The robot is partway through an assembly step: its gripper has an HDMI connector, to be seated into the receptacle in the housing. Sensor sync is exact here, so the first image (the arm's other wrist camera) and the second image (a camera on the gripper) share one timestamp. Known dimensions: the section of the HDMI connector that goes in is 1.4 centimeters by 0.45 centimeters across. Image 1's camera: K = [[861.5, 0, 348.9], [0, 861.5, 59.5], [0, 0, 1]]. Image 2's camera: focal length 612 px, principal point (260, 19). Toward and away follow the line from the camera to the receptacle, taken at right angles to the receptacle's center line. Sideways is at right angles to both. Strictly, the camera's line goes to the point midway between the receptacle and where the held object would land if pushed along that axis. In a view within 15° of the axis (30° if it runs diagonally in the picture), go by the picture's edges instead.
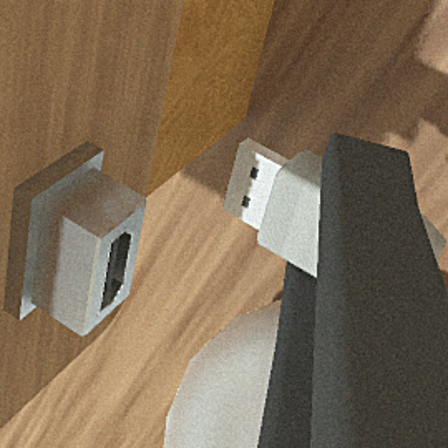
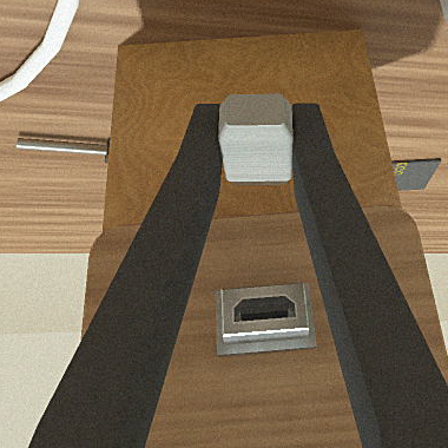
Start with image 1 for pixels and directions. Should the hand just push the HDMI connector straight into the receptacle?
Not yet. Turn the HDMI connector 4° counterclockwise, as seen from its tail end. Move the HDMI connector 22 mm down in the image and 23 mm closer to the camera. Then guide it straight in.
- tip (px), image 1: (236, 170)
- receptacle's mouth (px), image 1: (116, 269)
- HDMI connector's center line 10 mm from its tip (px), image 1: (284, 197)
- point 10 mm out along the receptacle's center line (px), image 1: (172, 304)
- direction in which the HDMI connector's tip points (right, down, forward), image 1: [-0.86, -0.42, 0.29]
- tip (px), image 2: (259, 177)
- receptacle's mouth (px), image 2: (264, 308)
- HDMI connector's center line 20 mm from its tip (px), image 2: (257, 144)
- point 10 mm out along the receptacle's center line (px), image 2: (264, 297)
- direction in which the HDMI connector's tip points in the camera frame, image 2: [0.03, 0.59, 0.80]
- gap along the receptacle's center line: 0 mm
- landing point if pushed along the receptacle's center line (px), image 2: (259, 177)
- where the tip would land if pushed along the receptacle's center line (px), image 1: (235, 170)
